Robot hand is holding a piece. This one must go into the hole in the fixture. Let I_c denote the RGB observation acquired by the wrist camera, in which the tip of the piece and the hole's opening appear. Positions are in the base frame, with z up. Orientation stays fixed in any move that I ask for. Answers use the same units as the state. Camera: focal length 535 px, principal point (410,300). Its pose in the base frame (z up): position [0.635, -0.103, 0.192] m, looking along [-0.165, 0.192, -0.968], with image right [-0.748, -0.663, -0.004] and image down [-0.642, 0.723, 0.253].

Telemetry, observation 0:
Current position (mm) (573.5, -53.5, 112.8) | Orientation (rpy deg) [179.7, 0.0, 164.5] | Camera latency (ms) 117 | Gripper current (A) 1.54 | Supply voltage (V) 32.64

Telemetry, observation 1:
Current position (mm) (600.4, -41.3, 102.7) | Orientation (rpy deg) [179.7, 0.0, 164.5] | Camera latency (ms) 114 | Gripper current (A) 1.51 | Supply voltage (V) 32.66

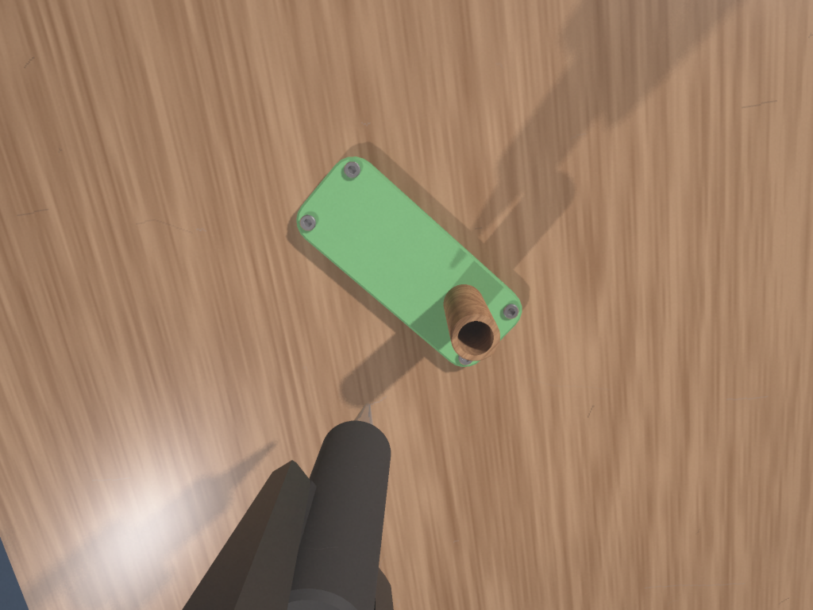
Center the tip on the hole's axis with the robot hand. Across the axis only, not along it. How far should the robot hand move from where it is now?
(-9.9, -36.8, 0.0)
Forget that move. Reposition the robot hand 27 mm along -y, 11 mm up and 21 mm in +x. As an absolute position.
(621.4, -68.3, 113.7)
